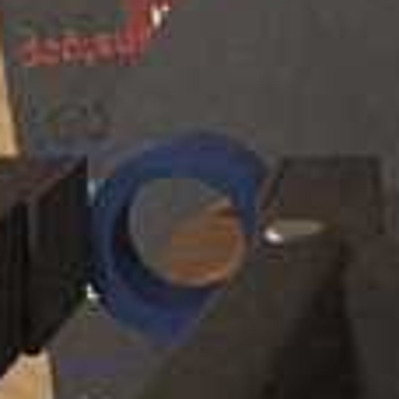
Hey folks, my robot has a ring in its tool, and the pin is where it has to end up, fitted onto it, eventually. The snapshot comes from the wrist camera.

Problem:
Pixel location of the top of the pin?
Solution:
(215, 271)
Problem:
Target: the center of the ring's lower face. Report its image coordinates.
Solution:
(192, 221)
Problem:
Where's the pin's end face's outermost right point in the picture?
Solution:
(269, 275)
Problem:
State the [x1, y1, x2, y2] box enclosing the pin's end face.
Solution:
[163, 214, 269, 328]
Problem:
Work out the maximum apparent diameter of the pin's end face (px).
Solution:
115 px
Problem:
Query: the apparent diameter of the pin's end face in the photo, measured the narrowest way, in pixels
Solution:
104 px
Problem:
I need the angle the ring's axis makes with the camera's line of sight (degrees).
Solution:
18°
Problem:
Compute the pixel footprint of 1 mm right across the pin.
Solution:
7.8
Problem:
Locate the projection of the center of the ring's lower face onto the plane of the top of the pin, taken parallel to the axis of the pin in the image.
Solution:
(237, 195)
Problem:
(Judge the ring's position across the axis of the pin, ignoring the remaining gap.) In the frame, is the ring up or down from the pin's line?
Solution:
It's up from the line in the frame.
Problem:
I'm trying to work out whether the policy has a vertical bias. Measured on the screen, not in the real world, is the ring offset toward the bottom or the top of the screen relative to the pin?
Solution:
Top
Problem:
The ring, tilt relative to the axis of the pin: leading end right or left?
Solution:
left
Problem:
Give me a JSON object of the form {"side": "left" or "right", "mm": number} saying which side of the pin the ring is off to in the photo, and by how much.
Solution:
{"side": "right", "mm": 2.8}
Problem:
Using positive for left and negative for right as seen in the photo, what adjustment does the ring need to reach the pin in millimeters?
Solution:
+2.8 mm
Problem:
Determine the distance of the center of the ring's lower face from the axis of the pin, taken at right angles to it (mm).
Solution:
9.7 mm
